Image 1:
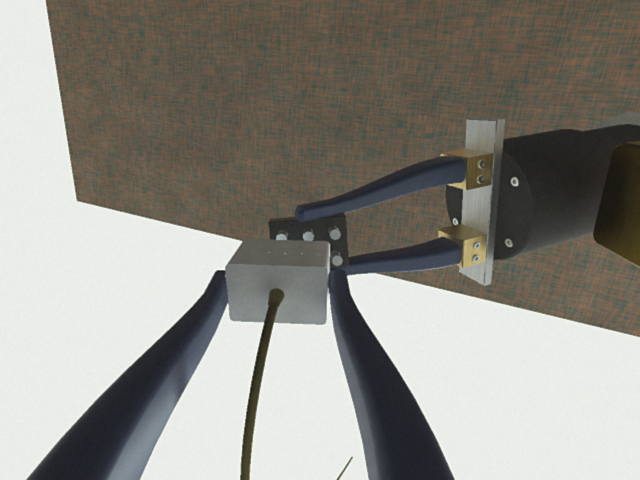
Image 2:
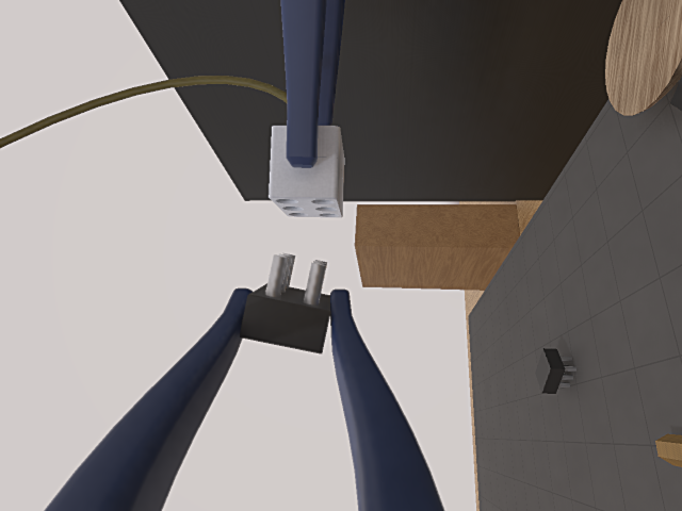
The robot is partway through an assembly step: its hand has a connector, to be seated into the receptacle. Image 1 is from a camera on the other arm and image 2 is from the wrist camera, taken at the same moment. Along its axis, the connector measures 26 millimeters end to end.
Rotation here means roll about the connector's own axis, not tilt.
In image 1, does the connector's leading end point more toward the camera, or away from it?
toward
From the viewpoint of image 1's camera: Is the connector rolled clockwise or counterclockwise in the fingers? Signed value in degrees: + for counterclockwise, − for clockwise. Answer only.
-1
